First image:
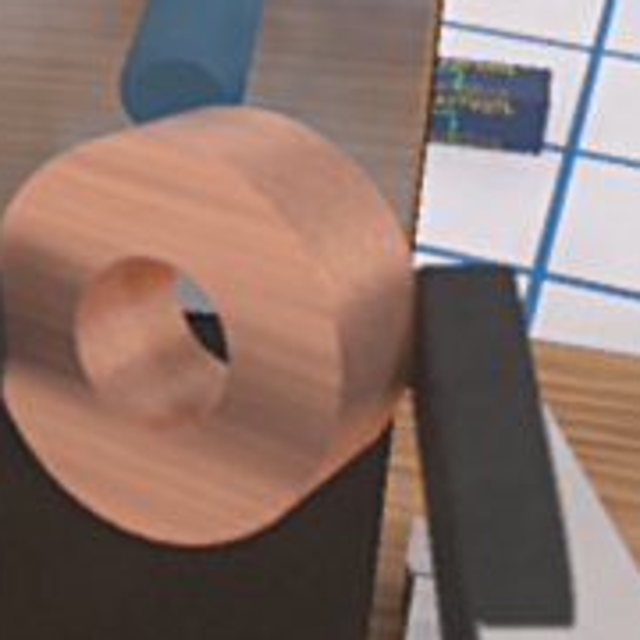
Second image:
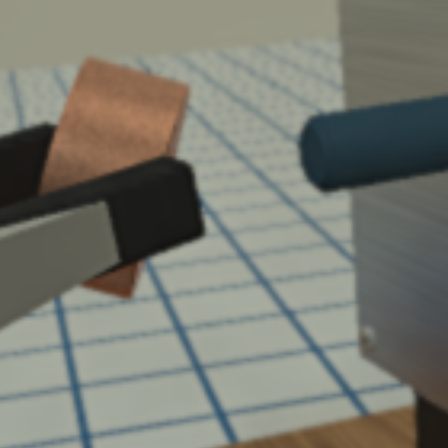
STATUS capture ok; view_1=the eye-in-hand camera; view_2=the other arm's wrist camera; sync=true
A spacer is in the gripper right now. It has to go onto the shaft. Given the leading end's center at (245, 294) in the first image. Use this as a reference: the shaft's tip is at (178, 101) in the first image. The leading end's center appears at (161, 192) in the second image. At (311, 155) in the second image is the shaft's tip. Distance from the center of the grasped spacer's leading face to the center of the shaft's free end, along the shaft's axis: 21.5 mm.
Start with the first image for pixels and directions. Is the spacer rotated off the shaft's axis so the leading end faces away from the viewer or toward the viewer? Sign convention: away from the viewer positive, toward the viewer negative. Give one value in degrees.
18
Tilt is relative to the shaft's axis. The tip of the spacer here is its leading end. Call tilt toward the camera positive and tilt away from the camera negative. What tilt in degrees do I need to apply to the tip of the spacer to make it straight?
+18°
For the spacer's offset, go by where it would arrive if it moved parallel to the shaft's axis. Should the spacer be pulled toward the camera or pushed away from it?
pushed
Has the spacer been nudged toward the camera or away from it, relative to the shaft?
Toward it
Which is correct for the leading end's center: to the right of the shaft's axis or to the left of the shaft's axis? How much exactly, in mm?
7.4 mm right
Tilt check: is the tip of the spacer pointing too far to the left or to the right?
right
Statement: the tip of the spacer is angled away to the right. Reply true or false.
true
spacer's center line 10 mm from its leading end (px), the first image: (159, 339)
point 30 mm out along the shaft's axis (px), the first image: (100, 381)
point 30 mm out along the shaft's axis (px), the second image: (66, 197)
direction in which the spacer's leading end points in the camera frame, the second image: [0.96, 0.27, 0.06]
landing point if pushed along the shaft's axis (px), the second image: (340, 161)
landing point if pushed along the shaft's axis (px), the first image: (279, 103)
